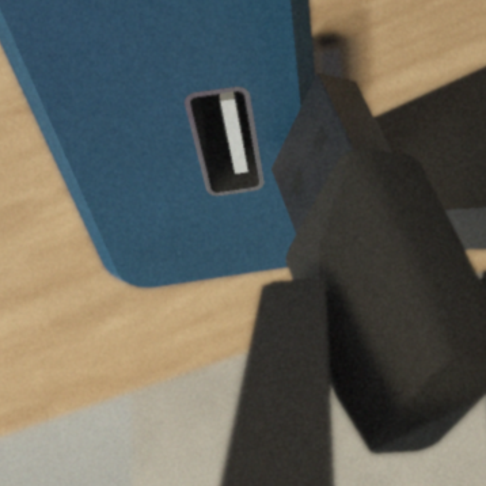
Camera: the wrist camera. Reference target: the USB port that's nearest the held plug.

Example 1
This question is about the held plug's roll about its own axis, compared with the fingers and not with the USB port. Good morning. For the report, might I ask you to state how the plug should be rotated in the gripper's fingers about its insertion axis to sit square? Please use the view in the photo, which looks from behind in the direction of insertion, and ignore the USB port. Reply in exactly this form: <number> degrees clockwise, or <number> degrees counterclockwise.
29 degrees counterclockwise

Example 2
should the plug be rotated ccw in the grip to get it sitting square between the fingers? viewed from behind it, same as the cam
yes

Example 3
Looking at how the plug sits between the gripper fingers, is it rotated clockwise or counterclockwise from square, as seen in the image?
Clockwise

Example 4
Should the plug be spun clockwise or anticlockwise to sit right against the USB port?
anticlockwise

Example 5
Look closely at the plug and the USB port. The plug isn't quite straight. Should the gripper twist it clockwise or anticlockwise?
anticlockwise

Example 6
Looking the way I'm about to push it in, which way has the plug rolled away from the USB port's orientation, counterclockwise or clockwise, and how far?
Clockwise, 29°.

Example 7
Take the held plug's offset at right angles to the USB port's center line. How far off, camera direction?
1.7 mm too close to the camera.

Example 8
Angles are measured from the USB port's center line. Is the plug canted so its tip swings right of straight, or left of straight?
Left

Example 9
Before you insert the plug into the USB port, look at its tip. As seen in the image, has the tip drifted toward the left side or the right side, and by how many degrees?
The left side, 8 degrees

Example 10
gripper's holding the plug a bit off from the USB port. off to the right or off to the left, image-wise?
to the right

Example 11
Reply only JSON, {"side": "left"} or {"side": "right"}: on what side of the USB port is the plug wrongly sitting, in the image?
{"side": "right"}
